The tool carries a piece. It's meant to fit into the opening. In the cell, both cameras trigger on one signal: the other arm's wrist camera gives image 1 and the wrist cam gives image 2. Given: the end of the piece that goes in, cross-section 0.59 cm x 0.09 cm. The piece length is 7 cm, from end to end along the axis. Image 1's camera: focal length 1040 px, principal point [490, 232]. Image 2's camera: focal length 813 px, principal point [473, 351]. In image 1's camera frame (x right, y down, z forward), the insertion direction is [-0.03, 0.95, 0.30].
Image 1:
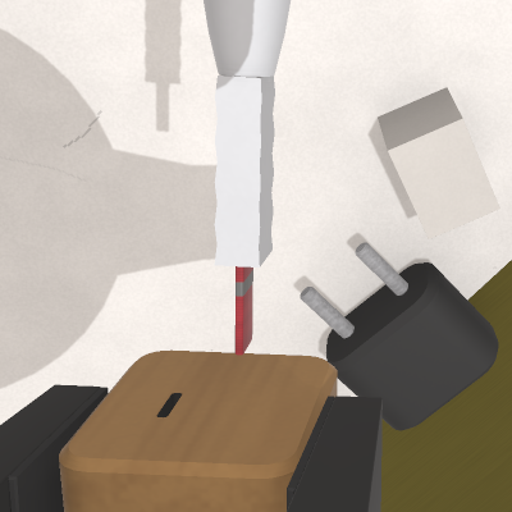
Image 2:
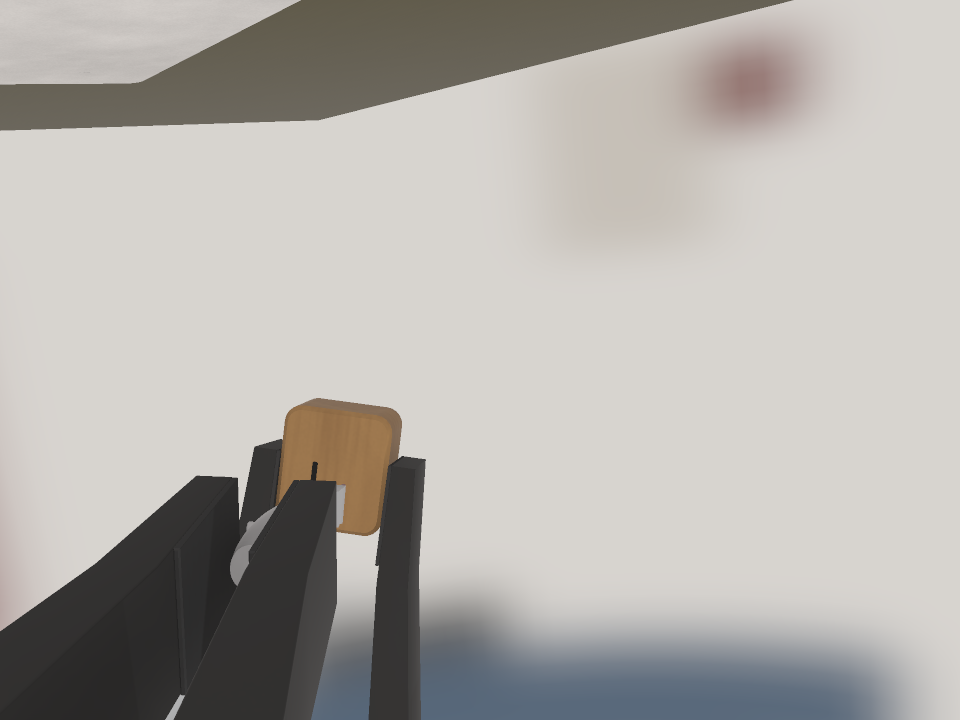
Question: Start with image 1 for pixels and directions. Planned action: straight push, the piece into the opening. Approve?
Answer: Not yet. Swing the piece's tail end 3 degrees left and 4 degrees toward the camera, pivoting on its tip. Twist it 3 degrees clockwise, as seen from its tail end. Move the piece 8.6 mm left and 4.7 mm away from the camera. Then guide it straight in.
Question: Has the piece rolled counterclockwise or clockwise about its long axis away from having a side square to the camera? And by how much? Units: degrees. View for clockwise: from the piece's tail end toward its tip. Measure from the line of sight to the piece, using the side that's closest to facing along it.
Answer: clockwise, 11 degrees
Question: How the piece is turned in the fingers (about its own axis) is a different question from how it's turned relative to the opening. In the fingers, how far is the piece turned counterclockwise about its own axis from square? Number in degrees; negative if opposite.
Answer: -3
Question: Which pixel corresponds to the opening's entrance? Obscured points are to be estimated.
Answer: [169, 404]
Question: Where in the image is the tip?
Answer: [243, 346]
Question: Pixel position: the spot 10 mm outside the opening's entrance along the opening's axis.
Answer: [164, 326]
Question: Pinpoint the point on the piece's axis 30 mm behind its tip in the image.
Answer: [246, 81]
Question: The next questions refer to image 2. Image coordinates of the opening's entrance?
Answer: [313, 474]
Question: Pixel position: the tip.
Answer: [342, 496]
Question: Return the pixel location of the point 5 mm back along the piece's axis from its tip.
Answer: [338, 499]
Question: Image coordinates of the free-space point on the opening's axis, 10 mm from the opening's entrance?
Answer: [302, 483]
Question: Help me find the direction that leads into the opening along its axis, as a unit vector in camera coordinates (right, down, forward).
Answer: [0.07, -0.06, 1.00]
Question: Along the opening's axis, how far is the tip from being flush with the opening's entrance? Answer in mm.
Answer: 8.7 mm
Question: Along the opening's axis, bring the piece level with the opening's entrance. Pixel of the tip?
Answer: [351, 487]
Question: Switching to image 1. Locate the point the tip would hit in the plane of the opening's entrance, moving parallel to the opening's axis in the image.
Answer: [246, 416]
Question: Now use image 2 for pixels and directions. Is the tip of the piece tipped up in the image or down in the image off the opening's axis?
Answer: down
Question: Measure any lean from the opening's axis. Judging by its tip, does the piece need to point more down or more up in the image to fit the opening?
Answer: up
